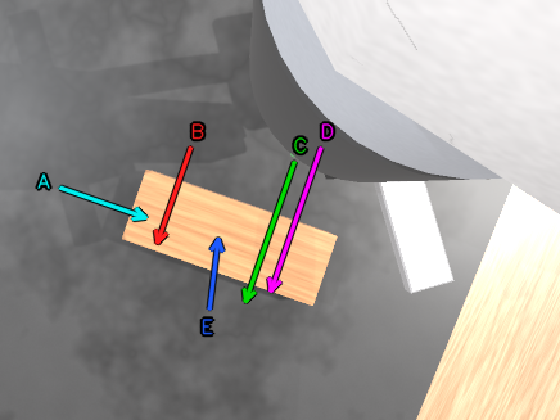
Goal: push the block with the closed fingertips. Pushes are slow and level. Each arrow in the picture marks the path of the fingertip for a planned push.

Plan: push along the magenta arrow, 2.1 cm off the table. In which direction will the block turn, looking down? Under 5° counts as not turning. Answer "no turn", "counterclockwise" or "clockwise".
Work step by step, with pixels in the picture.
The push goes from [320, 148] to [271, 290].
In the picture, it goes mostly down.
The center of mass is at [229, 235].
The push's line passes right of the center of mass.
Pushing down, right of the center of mass, turns it clockwise.
Answer: clockwise
